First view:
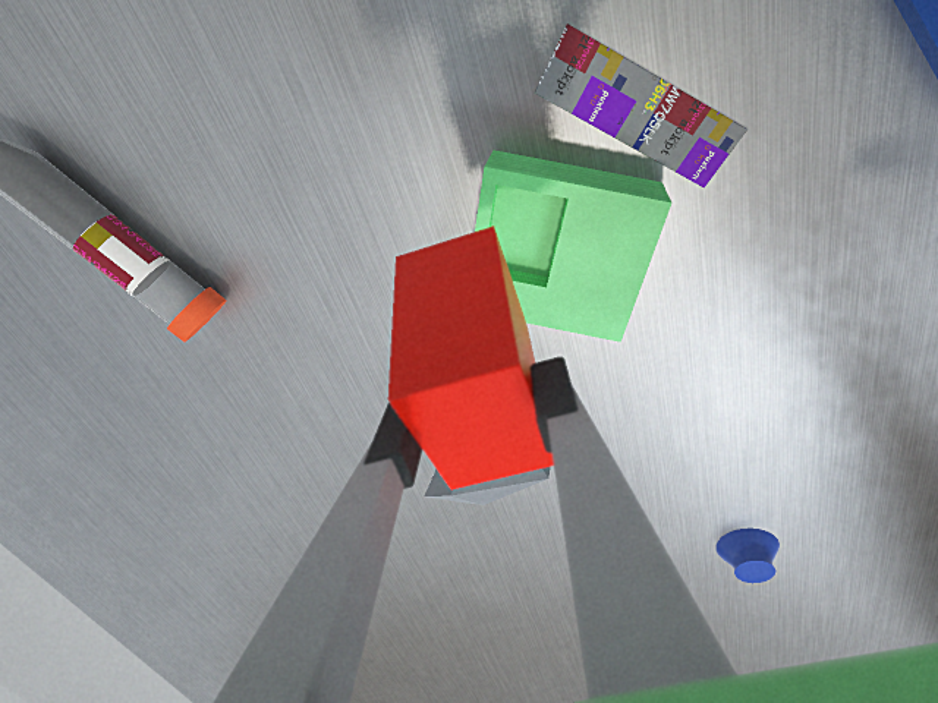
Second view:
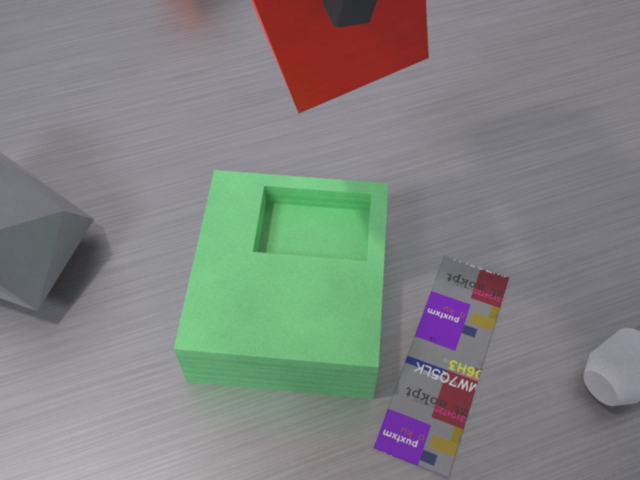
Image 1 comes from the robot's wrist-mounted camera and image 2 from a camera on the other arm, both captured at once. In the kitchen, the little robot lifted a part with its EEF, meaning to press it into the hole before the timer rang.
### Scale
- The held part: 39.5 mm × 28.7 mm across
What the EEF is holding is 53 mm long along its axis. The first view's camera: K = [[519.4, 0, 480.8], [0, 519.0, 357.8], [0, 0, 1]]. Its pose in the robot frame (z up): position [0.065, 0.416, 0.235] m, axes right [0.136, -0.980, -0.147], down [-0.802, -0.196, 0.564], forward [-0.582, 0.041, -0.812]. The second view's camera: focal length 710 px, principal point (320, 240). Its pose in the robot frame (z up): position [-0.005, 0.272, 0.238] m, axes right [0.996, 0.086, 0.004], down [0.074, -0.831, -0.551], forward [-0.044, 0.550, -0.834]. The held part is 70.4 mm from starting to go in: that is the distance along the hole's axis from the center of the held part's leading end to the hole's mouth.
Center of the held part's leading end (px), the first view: (466, 293)
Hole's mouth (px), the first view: (522, 238)
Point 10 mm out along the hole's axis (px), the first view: (520, 248)
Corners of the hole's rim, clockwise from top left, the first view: (495, 184), (568, 198), (546, 287), (481, 274)
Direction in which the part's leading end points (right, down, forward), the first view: [-0.08, -0.71, 0.70]
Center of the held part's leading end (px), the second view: (345, 47)
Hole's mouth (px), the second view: (313, 222)
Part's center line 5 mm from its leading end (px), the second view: (342, 37)
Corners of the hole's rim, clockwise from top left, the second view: (264, 185), (371, 194), (366, 261), (252, 251)
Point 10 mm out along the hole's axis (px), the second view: (313, 205)
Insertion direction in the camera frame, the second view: [0.00, 0.55, 0.83]
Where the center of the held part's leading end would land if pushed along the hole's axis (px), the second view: (338, 195)
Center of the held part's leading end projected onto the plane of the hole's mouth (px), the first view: (495, 214)
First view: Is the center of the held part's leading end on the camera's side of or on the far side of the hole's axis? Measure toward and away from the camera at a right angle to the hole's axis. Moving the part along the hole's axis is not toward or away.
Camera's side
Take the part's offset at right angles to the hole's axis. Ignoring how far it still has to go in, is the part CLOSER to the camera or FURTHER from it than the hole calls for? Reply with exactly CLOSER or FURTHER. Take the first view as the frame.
CLOSER
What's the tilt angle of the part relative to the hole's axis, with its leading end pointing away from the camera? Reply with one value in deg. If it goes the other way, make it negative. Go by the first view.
-8
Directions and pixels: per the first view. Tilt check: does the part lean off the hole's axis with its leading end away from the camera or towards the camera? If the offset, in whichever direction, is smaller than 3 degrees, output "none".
Towards
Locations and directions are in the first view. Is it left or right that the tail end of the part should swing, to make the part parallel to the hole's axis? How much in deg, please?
Left, 15 degrees
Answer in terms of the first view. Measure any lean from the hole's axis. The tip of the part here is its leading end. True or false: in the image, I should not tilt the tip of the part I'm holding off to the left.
True
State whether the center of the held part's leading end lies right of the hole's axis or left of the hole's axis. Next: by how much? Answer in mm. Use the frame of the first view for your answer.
Left, 13.5 mm
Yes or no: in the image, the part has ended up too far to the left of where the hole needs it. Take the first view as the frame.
Yes
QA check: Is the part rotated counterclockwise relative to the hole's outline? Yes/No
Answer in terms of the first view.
Yes
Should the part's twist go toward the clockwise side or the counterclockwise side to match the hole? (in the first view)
clockwise
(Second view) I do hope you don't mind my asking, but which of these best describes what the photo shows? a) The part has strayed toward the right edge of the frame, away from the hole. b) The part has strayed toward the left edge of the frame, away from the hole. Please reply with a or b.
a
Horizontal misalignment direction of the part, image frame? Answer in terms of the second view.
right
